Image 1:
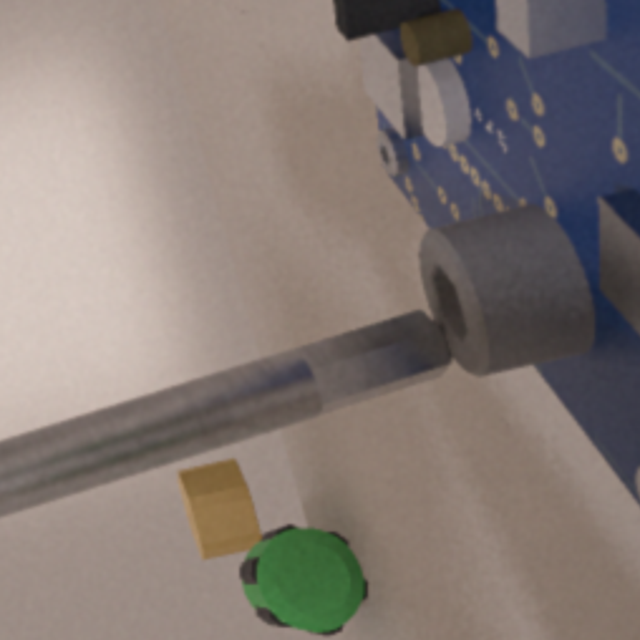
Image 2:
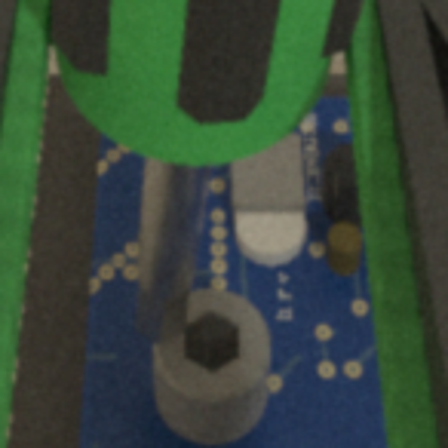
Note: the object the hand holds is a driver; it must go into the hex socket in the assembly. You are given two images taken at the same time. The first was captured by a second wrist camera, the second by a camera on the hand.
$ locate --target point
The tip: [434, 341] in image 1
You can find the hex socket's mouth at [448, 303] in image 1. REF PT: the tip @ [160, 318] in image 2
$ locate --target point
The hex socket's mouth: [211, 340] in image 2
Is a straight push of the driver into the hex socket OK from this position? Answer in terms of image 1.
No. Tilt the driver's tail end 4.1 deg toward the top of the picture and 10.2 deg away from the viewer, pivoting on its tip. Move the driver 2.3 mm toward the top of the picture and 4.4 mm toward the viewer. Then slide it straight in.
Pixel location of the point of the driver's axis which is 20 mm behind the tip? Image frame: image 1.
[171, 424]
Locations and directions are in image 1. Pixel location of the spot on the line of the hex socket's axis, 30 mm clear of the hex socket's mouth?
[21, 404]
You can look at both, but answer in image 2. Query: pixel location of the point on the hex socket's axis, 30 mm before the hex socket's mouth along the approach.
[213, 113]
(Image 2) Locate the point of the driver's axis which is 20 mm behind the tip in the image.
[172, 214]
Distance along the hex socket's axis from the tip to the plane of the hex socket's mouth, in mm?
0.5 mm
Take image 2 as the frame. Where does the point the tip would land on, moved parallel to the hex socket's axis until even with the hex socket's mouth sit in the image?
[160, 322]
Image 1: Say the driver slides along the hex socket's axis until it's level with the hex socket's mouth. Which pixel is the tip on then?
[442, 339]
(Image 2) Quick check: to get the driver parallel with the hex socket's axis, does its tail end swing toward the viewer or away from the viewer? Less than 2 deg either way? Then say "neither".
away
